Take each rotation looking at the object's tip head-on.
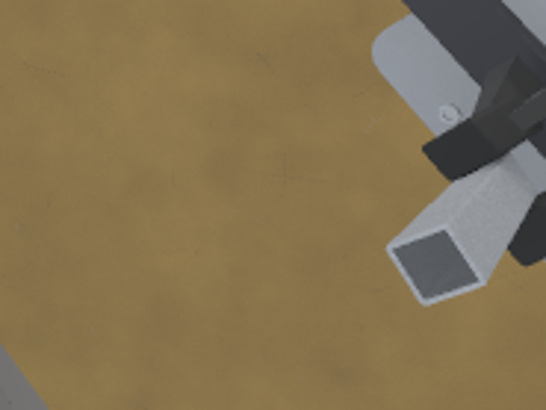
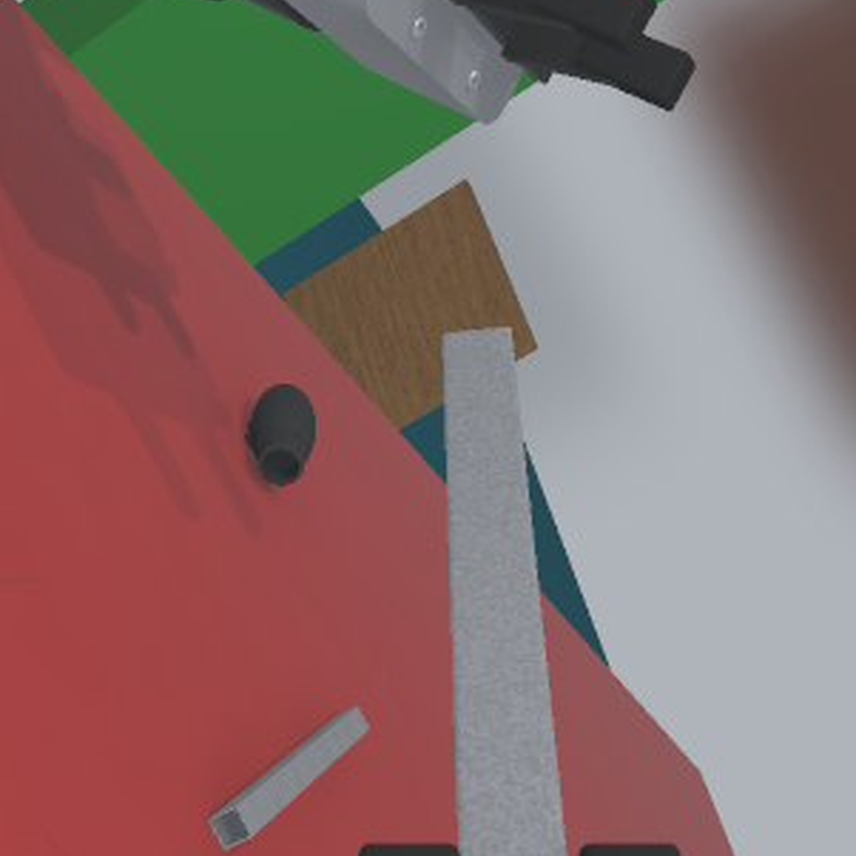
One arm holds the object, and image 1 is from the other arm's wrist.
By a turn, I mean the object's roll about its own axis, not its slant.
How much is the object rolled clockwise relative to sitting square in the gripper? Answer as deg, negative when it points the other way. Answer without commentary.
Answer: 7.3

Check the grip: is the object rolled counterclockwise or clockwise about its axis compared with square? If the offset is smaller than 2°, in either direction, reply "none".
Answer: clockwise
